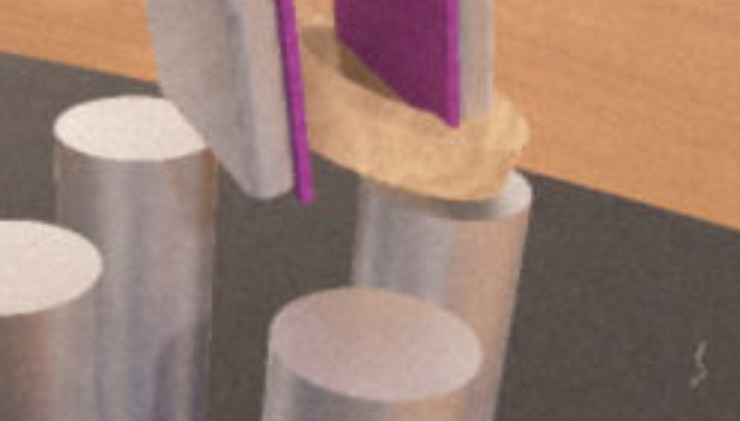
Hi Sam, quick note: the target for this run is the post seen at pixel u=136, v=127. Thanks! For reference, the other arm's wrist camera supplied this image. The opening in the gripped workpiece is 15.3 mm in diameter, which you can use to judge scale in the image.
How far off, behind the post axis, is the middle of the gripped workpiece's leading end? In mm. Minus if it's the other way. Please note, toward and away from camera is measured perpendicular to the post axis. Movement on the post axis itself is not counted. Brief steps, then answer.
Lower end at (365, 119), post at (136, 127)
Gap along the axis ≈ 4.9 mm
Pushed straight on, it lands at (360, 172)
Its miss has a component of 32.4 px toward the viewer
Scale that way ≈ 4.59 px/mm
Offset = 32.4 / 4.59 = 7.1 mm
Final answer: -7.1

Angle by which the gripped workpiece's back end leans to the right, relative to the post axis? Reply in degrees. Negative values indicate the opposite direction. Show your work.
Lower end at (365, 119)
10 mm back along its center line: (411, 13)
If it were straight, that would be at (374, 5)
The difference has a component of 37.7 px to the right
At about 12.39 px/mm, that's 37.7 / 12.39 = 3.0 mm
Its back end leans asin(3.0 / 10) = 17° that way, so its lower end points to the left
Final answer: 17

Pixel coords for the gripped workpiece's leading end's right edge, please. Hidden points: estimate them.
(503, 173)

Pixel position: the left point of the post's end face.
(55, 123)

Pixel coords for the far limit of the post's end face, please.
(143, 97)

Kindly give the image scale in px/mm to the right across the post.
11.2
